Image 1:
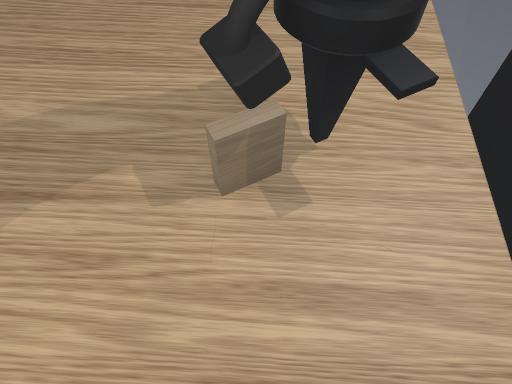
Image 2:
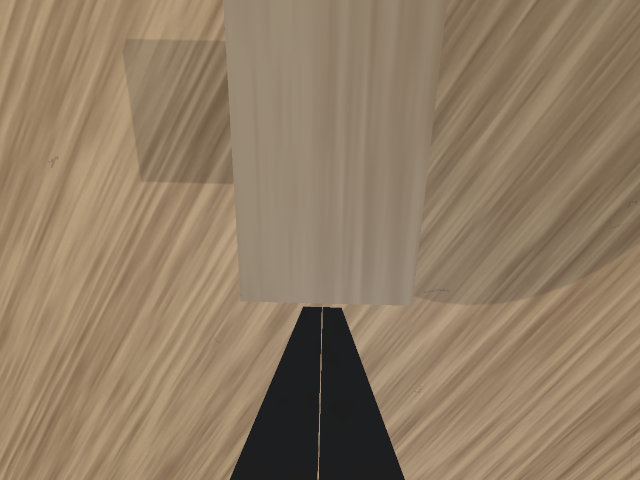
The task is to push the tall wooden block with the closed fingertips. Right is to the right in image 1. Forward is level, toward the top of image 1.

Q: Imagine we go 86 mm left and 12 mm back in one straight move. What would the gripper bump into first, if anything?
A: The tall wooden block
